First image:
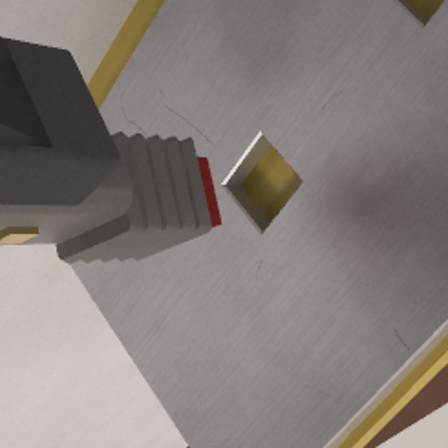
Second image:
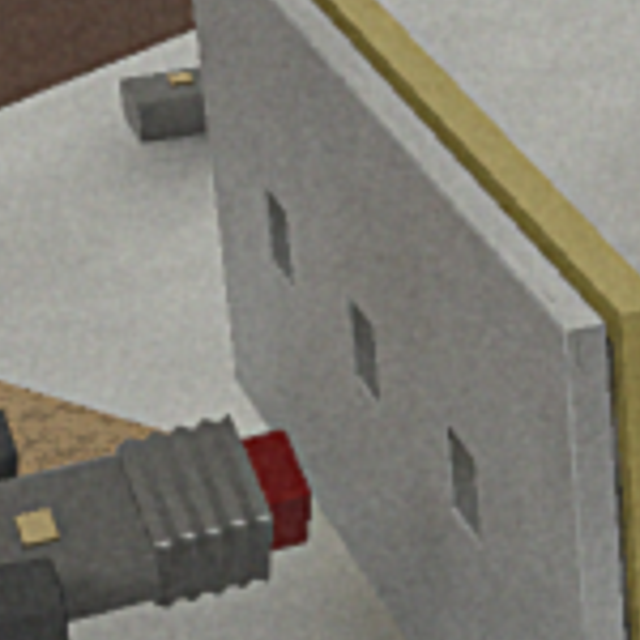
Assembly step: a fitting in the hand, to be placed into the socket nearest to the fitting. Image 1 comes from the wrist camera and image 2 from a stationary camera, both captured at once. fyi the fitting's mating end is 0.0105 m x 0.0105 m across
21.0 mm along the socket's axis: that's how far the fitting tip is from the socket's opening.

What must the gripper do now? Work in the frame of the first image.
Swing the fitting's tail end 3 degrees closer to the camera, pivoting on its leading end. Turn it 29 degrees counterclockwise, as seen from its tail end. Shift the fitting 3.3 mm up in the image and 3.4 mm farther from the camera. Then guide it straight in.
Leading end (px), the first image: (192,201)
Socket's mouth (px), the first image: (260,183)
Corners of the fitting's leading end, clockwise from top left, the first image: (164,180), (208,159), (222,223), (177,241)
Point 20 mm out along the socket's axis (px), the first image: (181,179)
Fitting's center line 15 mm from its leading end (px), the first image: (116,200)
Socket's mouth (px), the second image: (462,484)
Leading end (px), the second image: (297,485)
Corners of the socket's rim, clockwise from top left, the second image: (444,423), (473,461), (480,546), (451,506)
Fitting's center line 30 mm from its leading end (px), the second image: (59,545)
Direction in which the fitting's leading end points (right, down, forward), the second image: [0.91, -0.24, 0.34]
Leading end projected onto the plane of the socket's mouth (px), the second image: (460,451)
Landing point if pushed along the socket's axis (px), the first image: (275,202)
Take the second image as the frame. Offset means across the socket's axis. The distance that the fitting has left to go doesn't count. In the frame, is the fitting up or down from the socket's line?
It's up from the line in the frame.
